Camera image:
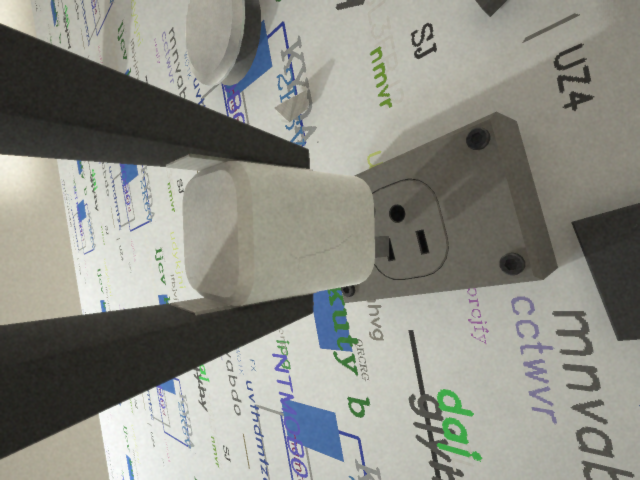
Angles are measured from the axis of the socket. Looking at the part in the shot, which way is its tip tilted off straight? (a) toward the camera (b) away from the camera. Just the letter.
a
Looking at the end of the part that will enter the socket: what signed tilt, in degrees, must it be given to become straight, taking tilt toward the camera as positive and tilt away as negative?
-3°
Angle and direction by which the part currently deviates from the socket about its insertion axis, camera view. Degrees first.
12° clockwise
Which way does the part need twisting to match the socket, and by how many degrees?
Counterclockwise, 12°
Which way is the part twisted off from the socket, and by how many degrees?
Clockwise, 12°
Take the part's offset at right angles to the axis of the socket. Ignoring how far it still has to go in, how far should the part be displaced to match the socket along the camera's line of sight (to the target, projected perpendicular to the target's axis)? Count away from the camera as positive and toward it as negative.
-5.7 mm
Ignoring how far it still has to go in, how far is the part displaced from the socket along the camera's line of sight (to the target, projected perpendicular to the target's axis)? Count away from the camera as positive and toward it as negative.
+5.7 mm
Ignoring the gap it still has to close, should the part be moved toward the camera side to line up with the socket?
Yes
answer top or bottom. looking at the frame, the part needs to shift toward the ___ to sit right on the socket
bottom
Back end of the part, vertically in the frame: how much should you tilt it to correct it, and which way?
5°, down
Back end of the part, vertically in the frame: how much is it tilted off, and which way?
5°, up
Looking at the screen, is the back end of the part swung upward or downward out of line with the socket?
upward
